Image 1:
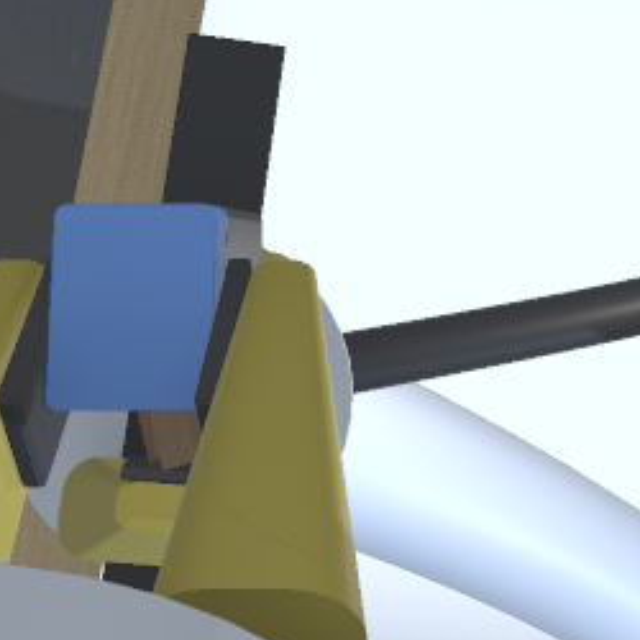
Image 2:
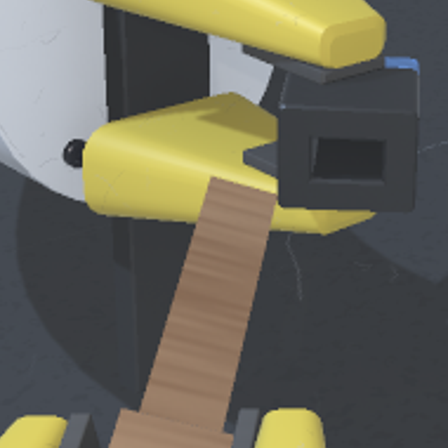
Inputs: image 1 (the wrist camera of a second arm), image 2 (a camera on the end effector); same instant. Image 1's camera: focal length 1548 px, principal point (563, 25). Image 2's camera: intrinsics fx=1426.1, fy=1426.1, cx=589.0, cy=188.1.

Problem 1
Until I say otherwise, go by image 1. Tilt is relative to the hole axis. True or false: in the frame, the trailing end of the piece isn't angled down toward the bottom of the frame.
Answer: False

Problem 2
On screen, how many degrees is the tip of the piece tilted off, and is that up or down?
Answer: 3°, up

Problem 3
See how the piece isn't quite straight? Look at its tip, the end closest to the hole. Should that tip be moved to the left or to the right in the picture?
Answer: Left

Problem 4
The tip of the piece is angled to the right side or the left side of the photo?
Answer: It is angled to the right side.

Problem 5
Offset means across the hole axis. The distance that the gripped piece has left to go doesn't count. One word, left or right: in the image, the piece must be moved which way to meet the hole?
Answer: right

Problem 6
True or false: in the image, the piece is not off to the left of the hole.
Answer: False

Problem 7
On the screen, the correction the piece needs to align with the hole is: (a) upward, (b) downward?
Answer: (a) upward

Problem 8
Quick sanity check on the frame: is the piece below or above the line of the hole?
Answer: Below

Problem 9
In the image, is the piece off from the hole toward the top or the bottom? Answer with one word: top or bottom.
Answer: bottom
